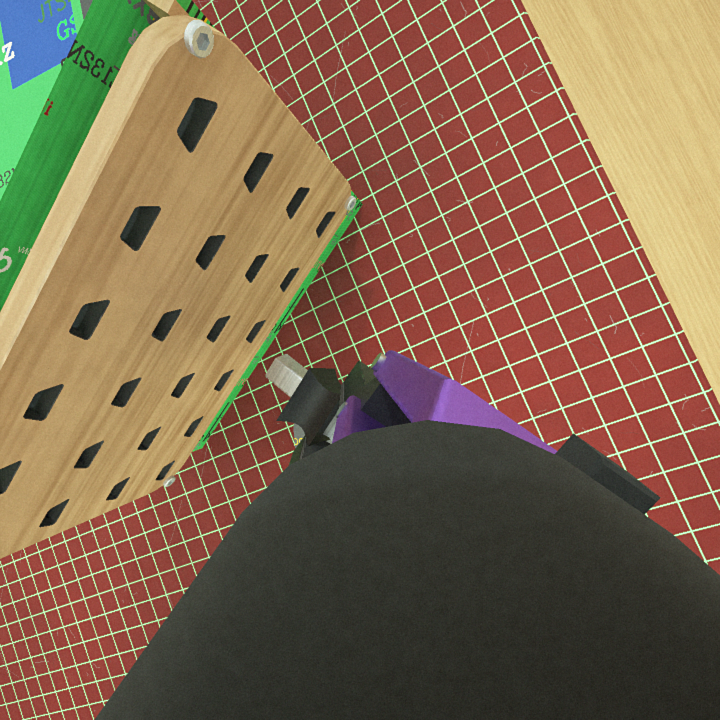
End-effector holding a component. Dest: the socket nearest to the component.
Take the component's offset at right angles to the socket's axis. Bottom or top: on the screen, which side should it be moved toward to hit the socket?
bottom
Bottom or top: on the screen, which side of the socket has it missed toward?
top
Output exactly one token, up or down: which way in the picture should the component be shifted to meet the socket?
down
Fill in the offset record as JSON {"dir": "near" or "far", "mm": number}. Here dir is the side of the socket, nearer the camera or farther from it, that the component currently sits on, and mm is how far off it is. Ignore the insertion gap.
{"dir": "far", "mm": 1.9}
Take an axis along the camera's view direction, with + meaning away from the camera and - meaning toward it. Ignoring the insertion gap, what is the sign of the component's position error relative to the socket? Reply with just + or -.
+
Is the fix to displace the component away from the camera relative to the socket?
No
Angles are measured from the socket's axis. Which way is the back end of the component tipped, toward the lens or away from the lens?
Toward the lens
